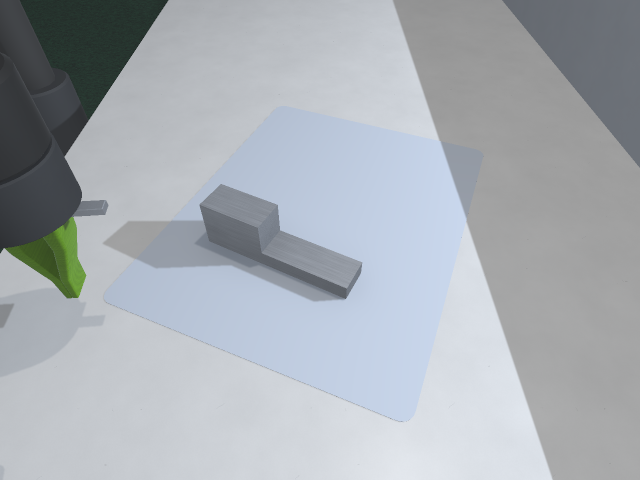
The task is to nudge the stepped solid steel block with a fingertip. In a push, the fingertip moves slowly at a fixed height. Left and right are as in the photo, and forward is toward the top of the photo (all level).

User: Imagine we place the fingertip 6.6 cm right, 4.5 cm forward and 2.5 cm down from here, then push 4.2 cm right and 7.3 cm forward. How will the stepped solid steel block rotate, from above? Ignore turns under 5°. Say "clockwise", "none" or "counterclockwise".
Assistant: clockwise
